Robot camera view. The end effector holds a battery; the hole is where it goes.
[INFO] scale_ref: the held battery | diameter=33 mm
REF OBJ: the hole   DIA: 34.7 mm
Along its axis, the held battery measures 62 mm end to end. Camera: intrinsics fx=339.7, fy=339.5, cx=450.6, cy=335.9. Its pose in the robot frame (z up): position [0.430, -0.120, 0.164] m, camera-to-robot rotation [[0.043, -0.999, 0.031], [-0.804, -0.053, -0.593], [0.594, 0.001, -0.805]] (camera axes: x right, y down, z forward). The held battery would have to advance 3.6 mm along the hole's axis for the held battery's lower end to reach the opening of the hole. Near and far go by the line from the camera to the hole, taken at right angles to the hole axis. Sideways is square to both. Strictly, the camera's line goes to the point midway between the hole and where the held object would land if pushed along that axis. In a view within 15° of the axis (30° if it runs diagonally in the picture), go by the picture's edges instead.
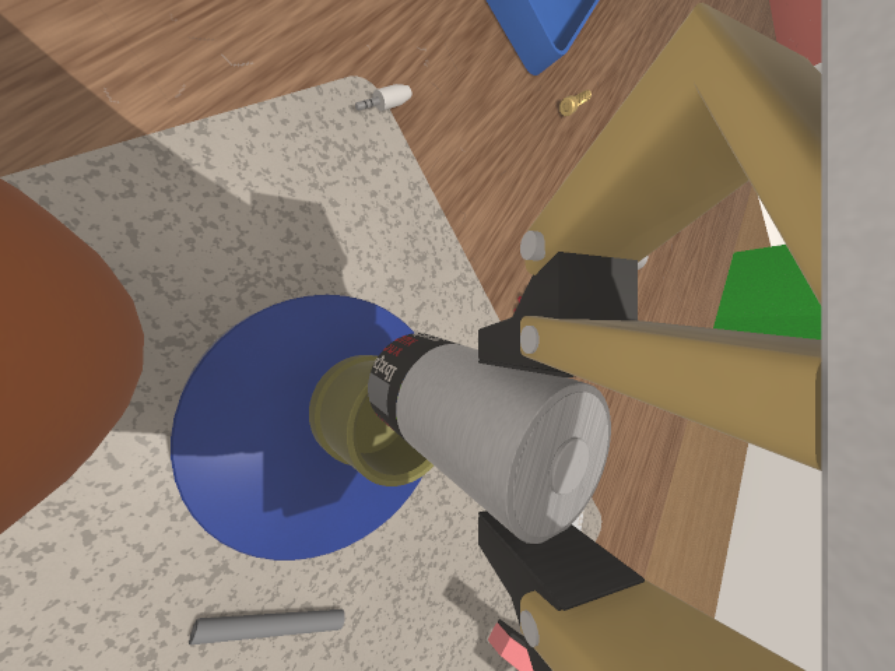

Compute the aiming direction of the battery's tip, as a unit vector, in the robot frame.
[0.17, 0.01, -0.99]

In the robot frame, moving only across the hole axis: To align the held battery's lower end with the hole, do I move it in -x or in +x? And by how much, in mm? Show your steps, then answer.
Move down in the image ≈ 15.1 mm, along [-0.95, 0.32, 0.00]
Move away from the camera ≈ 5.0 mm, along [-0.32, -0.95, 0.00]
x: 15.1 × -0.95 + 5.0 × -0.32 = -15.9 mm
Answer: 15.9 mm -x

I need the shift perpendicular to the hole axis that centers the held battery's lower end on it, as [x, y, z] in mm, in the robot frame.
[-15.9, 0.1, 0.0]

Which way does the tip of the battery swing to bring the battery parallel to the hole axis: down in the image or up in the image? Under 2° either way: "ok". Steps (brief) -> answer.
Tip at (413, 380)
50 mm back along its center line: (524, 441)
If it were straight, that would be at (527, 404)
The difference has a component of 35.7 px down in the image
At about 4.56 px/mm, that's 35.7 / 4.56 = 7.8 mm
Its rear end leans asin(7.8 / 50) = 9° that way, so its tip points up in the image
Answer: down
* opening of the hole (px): (405, 425)
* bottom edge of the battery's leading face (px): (393, 425)
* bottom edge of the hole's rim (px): (389, 475)
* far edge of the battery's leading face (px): (448, 393)
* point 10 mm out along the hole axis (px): (420, 431)
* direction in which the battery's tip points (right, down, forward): [-0.58, -0.17, 0.79]
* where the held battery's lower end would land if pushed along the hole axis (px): (408, 379)
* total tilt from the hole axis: 10°
